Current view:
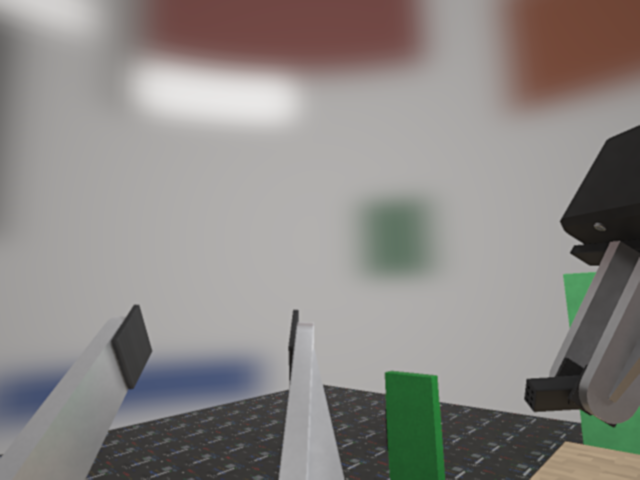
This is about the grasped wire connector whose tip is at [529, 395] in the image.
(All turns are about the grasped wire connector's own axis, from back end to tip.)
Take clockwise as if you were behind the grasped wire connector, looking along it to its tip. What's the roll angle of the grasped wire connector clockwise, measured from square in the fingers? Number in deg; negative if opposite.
-21.0
